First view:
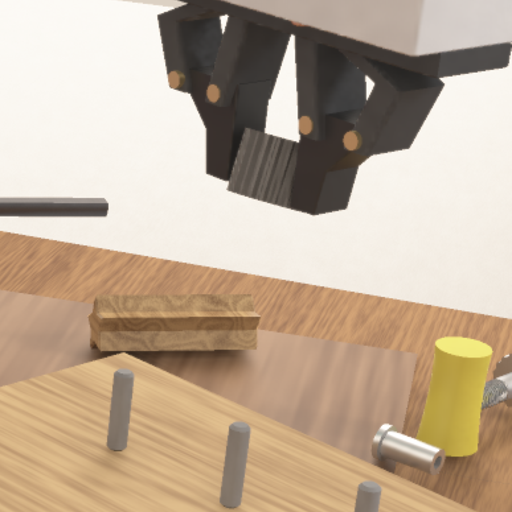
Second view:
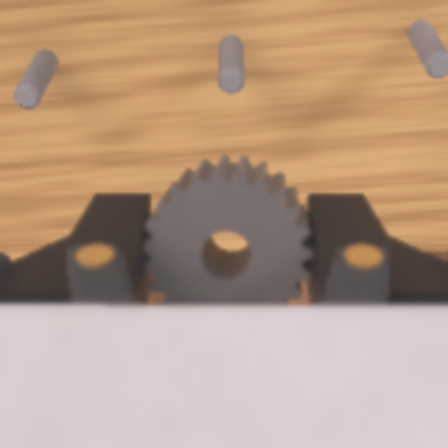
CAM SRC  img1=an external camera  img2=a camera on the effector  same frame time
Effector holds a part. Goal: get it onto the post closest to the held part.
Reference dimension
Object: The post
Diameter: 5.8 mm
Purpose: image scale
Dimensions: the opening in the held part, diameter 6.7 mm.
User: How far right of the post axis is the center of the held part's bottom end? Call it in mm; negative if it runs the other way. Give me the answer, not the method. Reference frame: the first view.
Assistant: 0.1

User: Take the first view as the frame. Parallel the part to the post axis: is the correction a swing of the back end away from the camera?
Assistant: No

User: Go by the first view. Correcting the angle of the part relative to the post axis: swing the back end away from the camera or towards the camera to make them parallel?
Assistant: Towards

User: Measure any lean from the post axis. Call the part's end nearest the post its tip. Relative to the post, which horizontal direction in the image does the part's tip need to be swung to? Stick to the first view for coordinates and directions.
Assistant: Right

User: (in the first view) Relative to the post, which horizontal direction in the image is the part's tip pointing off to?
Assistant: Left
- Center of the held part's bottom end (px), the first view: x=270, y=202
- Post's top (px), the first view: x=240, y=424
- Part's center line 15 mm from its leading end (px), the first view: x=287, y=145
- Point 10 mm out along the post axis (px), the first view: x=244, y=390
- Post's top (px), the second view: x=231, y=82
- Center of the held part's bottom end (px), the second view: x=232, y=229
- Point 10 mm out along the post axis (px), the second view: x=231, y=100
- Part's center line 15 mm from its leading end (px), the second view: x=226, y=253
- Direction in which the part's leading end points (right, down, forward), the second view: [0.06, -0.21, 0.98]
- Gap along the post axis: 62.6 mm
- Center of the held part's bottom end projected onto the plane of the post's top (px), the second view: x=231, y=82
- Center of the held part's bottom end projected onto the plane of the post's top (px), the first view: x=240, y=424

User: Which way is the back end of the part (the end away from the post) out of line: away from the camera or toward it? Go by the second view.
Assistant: Toward it
